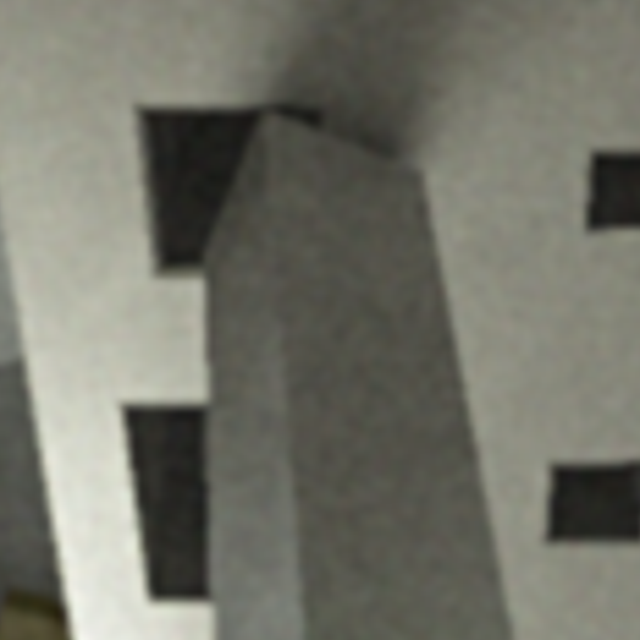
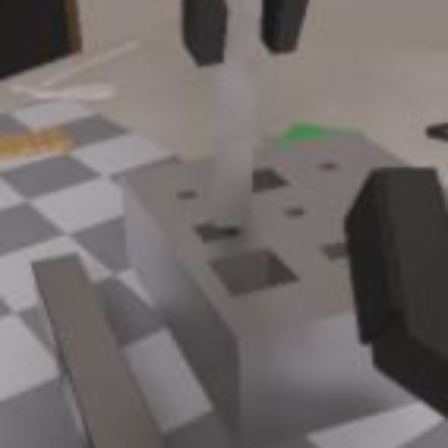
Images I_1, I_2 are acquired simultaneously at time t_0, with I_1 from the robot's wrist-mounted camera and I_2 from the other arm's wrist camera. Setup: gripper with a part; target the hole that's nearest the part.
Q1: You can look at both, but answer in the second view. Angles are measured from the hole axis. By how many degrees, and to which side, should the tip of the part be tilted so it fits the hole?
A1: 3° to the right
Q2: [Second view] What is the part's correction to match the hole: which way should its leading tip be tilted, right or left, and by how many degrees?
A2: Right, 3 degrees
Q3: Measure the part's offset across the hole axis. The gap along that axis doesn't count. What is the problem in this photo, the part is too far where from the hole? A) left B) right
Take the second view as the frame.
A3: B
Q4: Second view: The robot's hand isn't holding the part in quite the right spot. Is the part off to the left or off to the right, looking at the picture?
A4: It's off to the right.
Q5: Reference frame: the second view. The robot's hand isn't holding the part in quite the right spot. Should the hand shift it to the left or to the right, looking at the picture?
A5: It should shift it to the left.
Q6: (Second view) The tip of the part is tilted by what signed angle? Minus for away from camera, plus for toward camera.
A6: +3°
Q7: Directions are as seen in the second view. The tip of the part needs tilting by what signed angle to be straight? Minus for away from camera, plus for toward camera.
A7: -3°
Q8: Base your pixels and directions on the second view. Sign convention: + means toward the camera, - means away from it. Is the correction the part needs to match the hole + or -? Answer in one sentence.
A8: The correction is +.
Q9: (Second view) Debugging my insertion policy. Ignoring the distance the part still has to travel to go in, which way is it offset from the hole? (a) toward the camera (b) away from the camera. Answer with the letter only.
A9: b
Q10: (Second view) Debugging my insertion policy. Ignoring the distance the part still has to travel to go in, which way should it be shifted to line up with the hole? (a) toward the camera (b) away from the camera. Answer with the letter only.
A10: a
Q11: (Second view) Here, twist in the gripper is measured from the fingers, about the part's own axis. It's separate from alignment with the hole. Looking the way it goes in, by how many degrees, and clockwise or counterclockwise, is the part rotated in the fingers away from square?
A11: It's rotated 25° clockwise away from square.
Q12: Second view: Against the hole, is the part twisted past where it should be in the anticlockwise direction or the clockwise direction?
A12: clockwise
